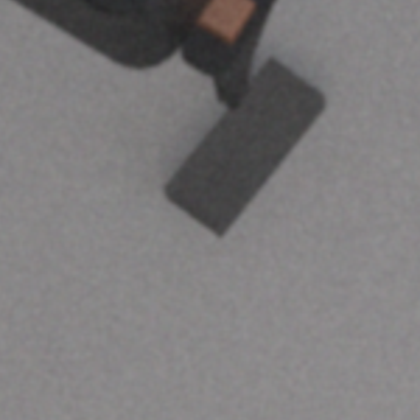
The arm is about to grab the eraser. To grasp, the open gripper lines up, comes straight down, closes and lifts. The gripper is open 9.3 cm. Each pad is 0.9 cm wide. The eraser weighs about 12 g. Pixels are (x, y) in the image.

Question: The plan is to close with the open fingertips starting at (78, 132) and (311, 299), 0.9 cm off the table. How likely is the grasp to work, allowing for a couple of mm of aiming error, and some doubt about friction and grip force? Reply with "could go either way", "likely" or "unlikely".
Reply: could go either way
